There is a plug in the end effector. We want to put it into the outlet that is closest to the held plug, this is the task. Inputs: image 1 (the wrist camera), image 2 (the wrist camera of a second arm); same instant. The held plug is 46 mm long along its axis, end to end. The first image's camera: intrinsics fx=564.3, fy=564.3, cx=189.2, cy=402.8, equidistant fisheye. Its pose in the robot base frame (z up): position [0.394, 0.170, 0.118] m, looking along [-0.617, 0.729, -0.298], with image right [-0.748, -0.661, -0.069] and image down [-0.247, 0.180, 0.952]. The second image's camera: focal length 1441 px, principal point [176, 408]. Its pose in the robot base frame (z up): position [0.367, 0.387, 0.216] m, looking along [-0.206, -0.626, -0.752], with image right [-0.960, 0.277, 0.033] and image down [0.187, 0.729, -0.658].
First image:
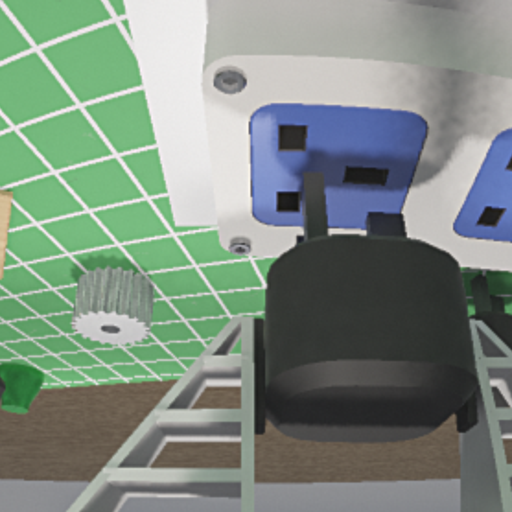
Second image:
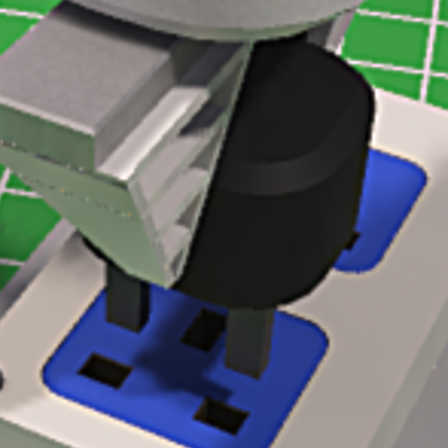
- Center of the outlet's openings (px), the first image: [333, 174]
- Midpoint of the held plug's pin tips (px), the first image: [350, 214]
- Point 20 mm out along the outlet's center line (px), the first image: [338, 247]
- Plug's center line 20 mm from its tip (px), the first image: [358, 293]
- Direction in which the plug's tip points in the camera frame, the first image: [0.05, -0.95, 0.31]
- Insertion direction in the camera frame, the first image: [0.07, -0.95, 0.30]
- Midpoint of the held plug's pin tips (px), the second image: [211, 310]
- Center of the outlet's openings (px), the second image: [187, 357]
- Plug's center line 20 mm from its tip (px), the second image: [217, 220]
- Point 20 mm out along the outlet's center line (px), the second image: [191, 273]
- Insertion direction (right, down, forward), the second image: [-0.03, 0.66, 0.75]
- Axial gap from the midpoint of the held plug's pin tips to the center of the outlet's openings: 9.5 mm
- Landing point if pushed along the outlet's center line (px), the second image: [208, 348]
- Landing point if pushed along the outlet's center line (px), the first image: [347, 181]

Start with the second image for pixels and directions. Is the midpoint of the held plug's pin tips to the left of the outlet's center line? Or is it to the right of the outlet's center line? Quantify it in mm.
3.6 mm right

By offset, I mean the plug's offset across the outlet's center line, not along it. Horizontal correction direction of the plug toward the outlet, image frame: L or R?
L

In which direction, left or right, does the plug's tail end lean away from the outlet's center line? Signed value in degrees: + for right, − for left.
0

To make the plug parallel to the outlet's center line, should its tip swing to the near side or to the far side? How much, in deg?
1 deg to the far side

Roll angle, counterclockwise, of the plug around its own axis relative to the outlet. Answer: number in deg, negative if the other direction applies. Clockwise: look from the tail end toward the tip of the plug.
-1
